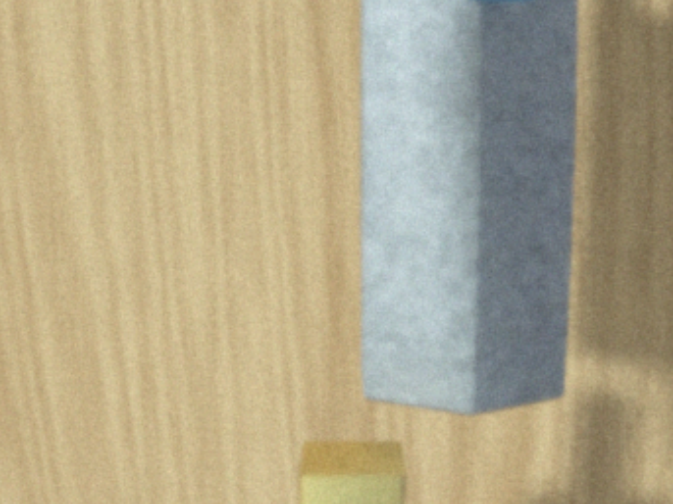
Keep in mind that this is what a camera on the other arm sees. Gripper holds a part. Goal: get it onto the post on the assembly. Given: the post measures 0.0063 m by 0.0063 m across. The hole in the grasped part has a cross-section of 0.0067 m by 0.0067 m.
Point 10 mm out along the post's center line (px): (351, 298)
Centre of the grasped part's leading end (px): (458, 384)
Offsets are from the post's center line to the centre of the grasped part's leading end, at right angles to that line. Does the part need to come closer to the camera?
Yes.
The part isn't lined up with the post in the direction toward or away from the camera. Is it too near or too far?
Too far
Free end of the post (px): (352, 457)
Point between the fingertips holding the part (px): (479, 10)
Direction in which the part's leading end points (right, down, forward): [0.00, 0.93, 0.36]
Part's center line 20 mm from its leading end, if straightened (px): (463, 94)
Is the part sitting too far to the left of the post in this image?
No
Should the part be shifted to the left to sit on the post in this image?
Yes
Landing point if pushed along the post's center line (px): (457, 412)
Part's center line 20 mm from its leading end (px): (463, 94)
